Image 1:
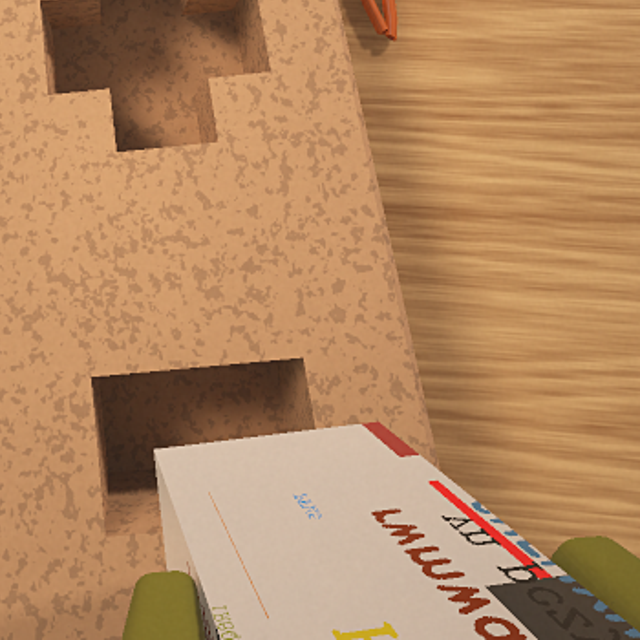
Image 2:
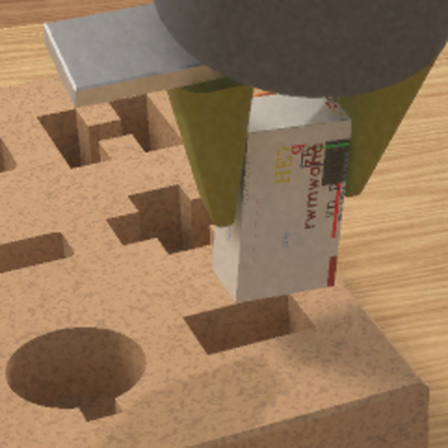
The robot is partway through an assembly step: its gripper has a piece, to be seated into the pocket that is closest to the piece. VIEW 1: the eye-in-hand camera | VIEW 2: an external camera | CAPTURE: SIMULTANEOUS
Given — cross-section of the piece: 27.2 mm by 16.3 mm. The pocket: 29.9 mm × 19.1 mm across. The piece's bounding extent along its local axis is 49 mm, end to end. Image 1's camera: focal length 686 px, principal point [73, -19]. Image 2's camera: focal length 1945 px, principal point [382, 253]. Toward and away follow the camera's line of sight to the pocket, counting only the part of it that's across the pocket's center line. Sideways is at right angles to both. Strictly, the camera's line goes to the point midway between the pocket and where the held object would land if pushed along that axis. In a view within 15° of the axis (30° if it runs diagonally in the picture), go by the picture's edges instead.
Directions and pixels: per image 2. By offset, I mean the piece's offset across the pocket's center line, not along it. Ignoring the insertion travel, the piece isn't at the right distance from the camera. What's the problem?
It's too close to the camera.

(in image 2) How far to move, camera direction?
1 mm away from the camera.

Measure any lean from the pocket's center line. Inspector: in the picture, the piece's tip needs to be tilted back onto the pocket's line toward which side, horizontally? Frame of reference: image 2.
Right

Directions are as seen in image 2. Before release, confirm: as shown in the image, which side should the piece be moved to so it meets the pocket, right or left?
Left

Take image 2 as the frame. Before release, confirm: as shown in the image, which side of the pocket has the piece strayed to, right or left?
Right

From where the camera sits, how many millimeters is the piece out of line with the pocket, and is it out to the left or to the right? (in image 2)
7 mm, to the right
